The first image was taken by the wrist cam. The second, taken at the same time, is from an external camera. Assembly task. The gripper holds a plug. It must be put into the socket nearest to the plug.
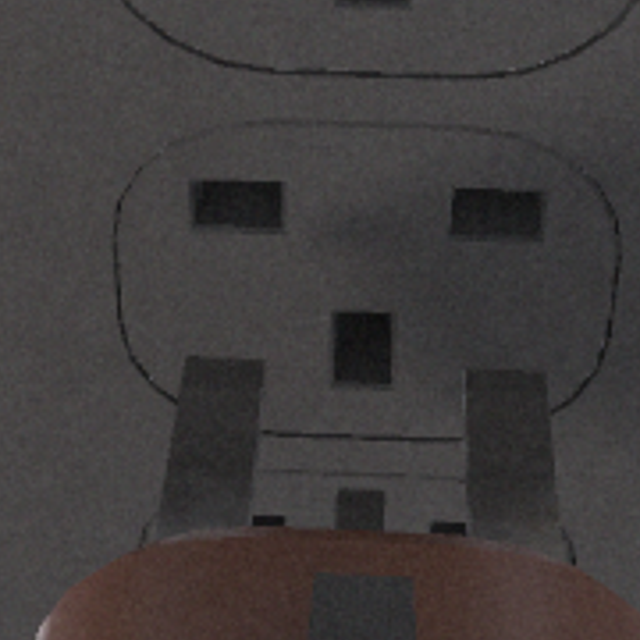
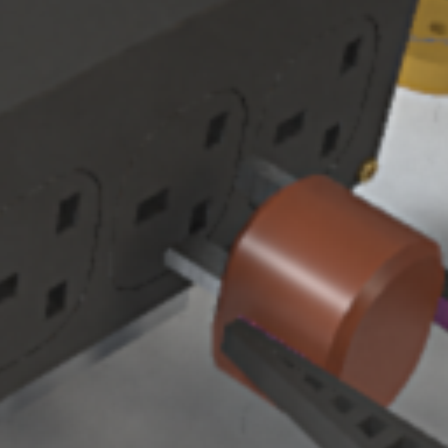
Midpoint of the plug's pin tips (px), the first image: (362, 456)
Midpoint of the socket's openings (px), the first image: (364, 291)
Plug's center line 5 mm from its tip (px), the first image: (360, 512)
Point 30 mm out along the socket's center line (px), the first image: (355, 631)
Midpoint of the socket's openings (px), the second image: (177, 192)
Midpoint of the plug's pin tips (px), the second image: (203, 231)
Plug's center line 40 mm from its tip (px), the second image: (358, 329)
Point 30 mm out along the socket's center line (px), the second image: (289, 263)
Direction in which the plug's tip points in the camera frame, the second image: [-0.66, -0.54, 0.52]
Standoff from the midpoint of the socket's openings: 12.1 mm
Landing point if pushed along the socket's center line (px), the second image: (159, 203)
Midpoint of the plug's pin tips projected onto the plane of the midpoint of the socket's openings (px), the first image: (365, 336)
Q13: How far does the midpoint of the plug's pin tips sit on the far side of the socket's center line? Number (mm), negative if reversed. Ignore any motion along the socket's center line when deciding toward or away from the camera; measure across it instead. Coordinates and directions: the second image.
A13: -4.1
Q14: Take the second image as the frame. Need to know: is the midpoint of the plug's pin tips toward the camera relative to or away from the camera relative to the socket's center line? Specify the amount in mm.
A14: Toward, 4.1 mm
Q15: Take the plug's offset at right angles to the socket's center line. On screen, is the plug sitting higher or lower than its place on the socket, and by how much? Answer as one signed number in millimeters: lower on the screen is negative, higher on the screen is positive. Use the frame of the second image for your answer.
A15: -3.9 mm
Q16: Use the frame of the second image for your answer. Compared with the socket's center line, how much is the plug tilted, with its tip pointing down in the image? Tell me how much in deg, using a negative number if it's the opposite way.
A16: 0.5
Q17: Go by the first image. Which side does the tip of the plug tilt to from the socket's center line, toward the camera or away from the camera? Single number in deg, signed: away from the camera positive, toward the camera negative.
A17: 0.1
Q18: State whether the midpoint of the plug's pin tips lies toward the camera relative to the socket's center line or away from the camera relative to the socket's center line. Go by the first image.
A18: Away
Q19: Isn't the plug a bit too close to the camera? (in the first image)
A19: No
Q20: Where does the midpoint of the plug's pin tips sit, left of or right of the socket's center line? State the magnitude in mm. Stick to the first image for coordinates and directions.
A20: Right, 0.1 mm
